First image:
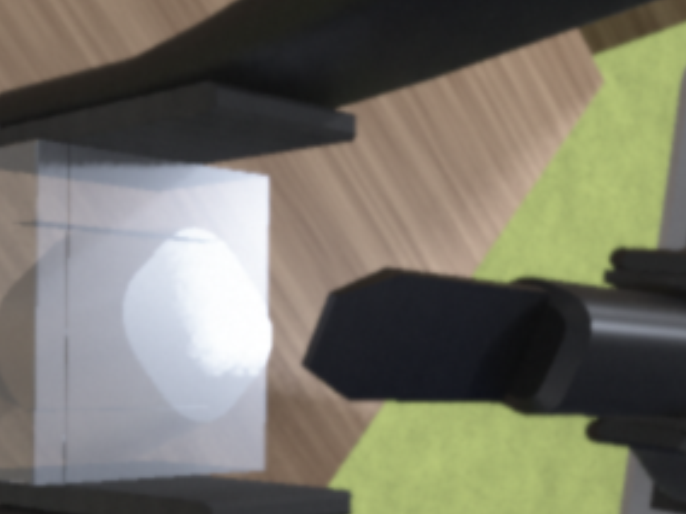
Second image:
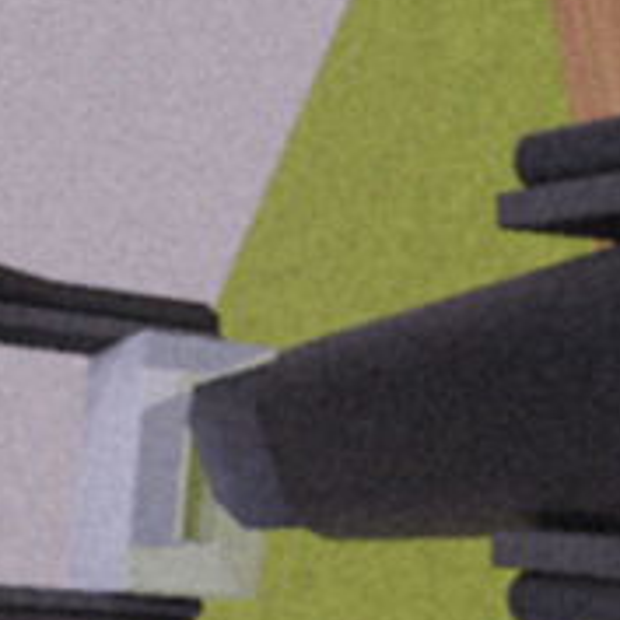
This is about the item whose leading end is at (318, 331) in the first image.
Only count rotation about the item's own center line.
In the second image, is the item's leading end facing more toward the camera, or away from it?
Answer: away

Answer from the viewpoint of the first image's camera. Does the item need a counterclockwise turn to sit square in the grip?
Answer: yes

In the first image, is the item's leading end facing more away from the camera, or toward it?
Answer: toward

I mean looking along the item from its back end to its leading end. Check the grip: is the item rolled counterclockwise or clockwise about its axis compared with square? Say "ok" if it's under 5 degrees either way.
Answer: counterclockwise
